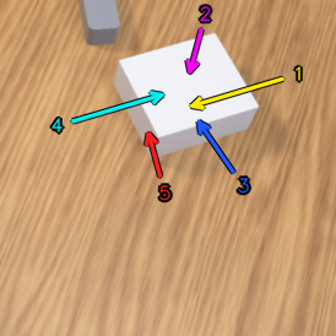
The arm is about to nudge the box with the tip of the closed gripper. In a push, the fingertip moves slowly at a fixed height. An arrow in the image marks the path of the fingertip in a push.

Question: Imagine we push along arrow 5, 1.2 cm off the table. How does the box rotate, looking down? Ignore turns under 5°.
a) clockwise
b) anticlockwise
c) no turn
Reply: a
